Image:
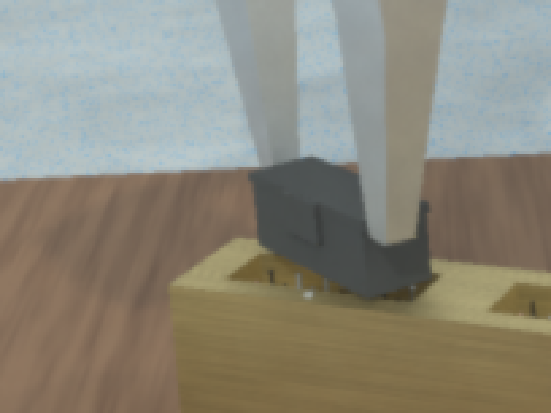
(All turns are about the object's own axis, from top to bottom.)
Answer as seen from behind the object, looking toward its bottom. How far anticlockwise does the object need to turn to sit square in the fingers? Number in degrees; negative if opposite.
-7

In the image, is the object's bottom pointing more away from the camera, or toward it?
Away

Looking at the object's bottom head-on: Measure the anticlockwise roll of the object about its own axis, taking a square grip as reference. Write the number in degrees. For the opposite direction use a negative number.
-7

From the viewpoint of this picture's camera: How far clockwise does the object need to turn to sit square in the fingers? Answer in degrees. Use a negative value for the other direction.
7
